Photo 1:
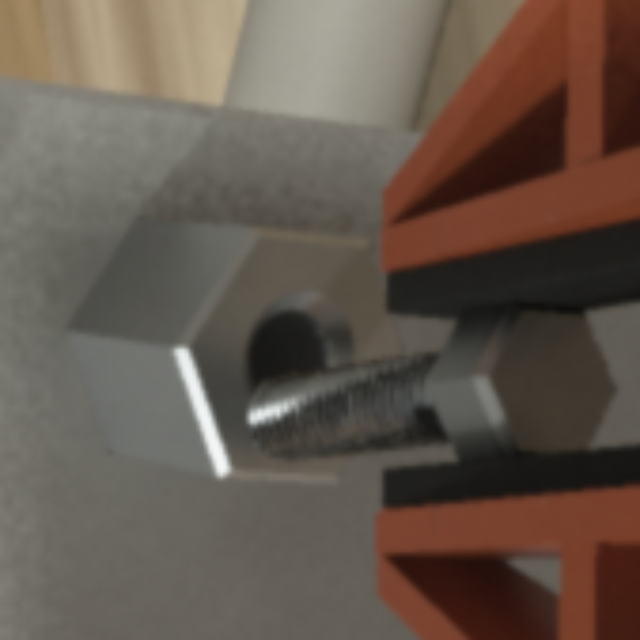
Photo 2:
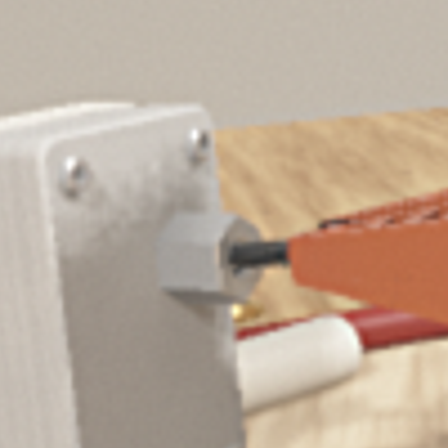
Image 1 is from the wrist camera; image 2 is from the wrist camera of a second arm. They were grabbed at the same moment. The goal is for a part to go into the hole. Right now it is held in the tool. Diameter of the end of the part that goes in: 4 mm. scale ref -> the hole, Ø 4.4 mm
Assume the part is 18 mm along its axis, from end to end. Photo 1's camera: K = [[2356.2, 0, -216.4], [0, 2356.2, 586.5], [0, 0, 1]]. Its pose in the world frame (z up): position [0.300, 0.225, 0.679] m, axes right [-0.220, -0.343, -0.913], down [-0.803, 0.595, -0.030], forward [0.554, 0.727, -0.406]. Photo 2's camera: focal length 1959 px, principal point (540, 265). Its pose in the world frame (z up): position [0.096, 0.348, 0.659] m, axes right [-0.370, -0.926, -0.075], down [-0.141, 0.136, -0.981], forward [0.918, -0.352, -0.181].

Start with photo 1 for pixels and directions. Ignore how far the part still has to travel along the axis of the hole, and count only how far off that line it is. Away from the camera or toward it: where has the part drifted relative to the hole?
Toward it
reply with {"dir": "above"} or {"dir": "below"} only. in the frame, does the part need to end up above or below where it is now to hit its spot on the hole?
{"dir": "above"}
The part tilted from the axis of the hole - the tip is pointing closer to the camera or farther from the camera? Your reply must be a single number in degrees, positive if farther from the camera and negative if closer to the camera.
2
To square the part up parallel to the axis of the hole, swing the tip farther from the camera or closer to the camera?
closer
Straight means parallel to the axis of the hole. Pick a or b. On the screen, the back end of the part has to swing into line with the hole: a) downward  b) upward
a
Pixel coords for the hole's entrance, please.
(300, 358)
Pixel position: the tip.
(280, 419)
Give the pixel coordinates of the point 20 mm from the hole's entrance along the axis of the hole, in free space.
(608, 405)
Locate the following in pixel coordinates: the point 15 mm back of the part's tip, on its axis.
(500, 389)
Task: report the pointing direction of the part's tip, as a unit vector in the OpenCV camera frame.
[-0.39, 0.01, 0.92]
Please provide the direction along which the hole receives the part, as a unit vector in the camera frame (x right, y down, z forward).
[-0.39, -0.18, 0.90]
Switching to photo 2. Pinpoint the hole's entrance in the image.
(242, 258)
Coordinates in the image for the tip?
(233, 255)
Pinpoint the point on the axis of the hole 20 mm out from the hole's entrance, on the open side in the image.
(366, 259)
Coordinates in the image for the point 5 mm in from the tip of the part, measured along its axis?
(266, 254)
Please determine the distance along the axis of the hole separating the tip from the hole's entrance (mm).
0.5 mm
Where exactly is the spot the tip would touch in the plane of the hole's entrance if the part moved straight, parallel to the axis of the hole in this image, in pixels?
(230, 255)
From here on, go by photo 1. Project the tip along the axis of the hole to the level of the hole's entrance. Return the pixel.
(274, 418)
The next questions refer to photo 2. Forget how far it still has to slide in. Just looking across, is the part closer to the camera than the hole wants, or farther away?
closer
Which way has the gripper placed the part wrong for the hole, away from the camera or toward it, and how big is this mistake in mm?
Toward the camera, 2.9 mm.
